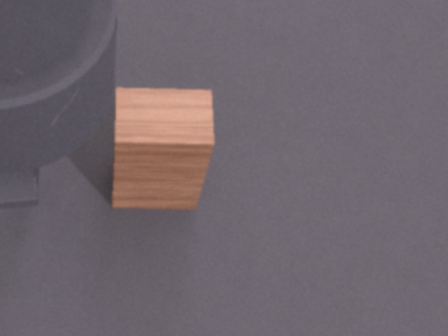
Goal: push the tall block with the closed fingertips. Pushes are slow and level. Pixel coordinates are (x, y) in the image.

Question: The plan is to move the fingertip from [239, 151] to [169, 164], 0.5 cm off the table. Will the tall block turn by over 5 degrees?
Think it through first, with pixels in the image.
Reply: In the image, it goes mostly left.
The center of mass is at [158, 152]. Projected to the push's height, it's at [154, 180].
The push's line passes above the center of mass.
Pushing left, above the center of mass, turns it counterclockwise.
Answer: Yes
